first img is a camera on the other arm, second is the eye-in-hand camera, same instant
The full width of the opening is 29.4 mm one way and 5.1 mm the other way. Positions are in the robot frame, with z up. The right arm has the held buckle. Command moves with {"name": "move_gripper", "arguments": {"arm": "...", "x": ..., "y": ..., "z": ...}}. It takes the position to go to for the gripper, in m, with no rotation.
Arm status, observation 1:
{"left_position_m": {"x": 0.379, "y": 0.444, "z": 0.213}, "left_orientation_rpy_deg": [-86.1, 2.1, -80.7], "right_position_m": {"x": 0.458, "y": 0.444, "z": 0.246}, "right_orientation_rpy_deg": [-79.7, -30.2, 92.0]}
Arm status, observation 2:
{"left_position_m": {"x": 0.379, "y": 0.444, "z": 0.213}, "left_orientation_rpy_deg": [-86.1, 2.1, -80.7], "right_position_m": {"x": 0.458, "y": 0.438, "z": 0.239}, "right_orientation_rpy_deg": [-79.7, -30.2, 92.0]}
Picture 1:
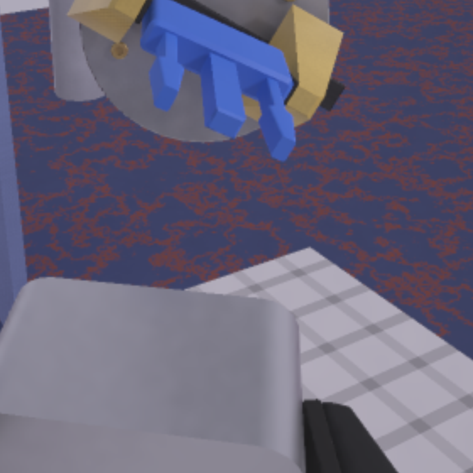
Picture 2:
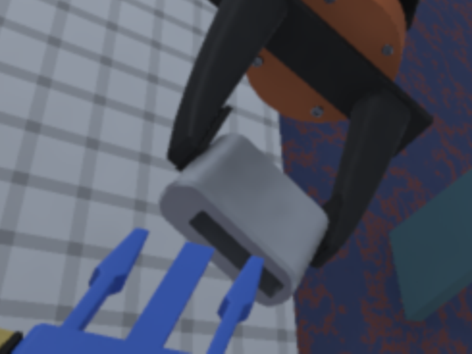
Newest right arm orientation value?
[-79.7, -30.2, 92.0]
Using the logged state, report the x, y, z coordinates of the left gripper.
{"x": 0.379, "y": 0.444, "z": 0.213}
